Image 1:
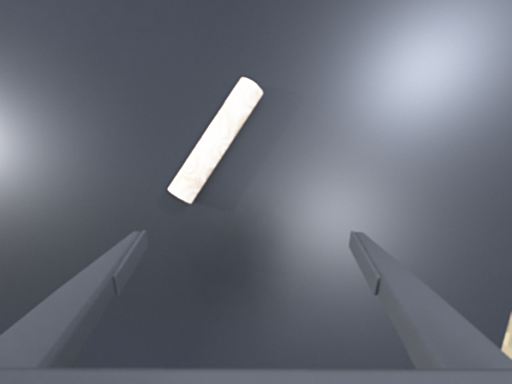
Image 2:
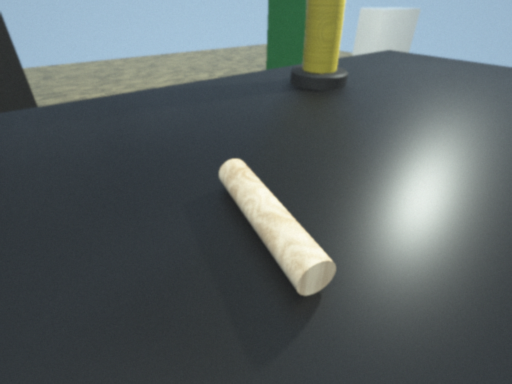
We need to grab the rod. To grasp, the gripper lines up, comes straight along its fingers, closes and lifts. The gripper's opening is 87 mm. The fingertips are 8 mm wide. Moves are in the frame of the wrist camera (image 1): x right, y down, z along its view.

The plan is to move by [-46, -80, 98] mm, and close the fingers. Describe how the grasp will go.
The fingers miss it, and close on air.

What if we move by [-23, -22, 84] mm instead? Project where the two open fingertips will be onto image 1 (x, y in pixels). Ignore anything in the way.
[155, 188] and [280, 189]

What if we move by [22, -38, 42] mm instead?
[212, 159] and [367, 160]

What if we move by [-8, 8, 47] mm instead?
[161, 239] and [311, 240]

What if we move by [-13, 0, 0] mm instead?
[118, 237] and [320, 238]

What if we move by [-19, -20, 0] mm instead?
[103, 191] and [305, 191]

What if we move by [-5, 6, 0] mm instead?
[136, 251] and [338, 251]

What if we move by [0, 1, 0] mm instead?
[147, 239] and [349, 239]
